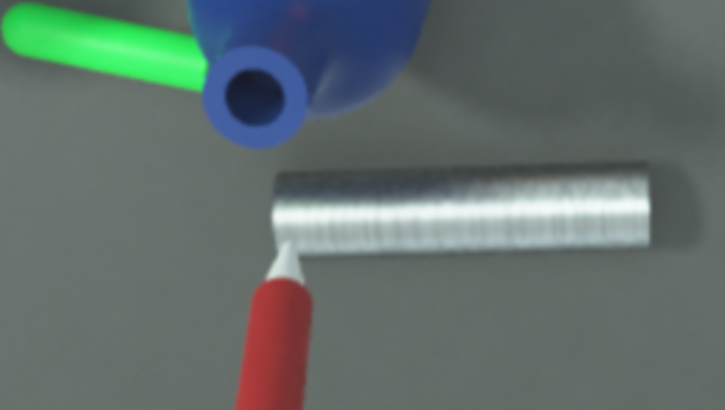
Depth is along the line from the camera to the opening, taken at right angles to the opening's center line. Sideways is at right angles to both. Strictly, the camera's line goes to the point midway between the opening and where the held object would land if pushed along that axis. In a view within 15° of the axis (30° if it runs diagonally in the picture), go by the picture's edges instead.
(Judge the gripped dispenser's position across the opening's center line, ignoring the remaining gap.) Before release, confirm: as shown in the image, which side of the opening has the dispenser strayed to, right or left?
Right

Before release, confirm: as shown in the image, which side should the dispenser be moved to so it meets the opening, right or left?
Left

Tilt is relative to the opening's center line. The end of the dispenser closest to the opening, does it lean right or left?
It leans left.

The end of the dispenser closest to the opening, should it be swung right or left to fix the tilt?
It should be swung right.

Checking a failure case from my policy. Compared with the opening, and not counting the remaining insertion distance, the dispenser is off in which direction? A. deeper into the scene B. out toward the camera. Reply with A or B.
A

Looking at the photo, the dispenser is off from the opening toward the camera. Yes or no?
No

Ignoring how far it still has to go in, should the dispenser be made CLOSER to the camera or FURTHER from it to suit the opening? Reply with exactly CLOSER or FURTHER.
CLOSER
